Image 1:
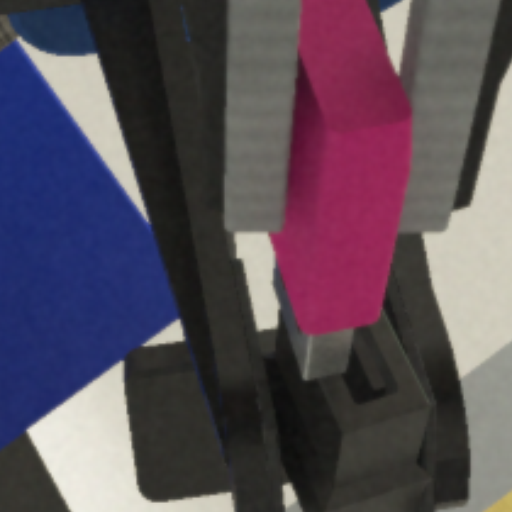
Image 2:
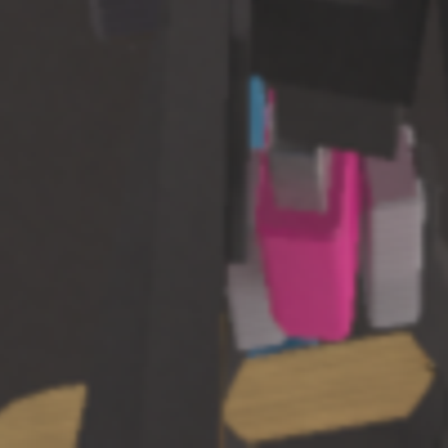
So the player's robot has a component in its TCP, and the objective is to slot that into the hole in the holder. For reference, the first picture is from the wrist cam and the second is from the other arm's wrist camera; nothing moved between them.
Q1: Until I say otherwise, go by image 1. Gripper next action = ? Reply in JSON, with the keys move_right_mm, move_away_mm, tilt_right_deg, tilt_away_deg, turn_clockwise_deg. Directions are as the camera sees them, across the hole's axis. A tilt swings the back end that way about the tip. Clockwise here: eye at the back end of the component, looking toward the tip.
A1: {"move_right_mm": 4.9, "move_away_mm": 0.0, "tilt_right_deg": -1, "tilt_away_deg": 0, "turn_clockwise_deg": -6}

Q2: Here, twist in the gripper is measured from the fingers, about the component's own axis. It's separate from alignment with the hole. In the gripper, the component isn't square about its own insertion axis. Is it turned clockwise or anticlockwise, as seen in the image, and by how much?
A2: anticlockwise, 14°

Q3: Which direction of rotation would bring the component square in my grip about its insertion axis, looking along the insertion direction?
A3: Clockwise

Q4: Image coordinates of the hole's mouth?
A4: (354,348)

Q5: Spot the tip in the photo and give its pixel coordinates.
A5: (308,327)

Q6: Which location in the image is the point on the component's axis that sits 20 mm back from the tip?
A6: (324,212)

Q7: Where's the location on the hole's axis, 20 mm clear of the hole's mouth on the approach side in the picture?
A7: (373,238)

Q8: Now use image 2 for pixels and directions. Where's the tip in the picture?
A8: (300,83)

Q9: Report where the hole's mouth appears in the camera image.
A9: (355,51)

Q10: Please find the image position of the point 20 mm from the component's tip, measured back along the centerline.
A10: (310,177)

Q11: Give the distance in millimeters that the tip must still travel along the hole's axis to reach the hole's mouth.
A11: 2.7 mm

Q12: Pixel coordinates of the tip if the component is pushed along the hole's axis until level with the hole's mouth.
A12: (299,70)

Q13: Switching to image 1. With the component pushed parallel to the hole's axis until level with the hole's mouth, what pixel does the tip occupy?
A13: (306,340)

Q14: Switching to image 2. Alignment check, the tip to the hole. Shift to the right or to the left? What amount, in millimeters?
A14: 4.7 mm right

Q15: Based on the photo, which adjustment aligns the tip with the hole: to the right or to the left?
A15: Right
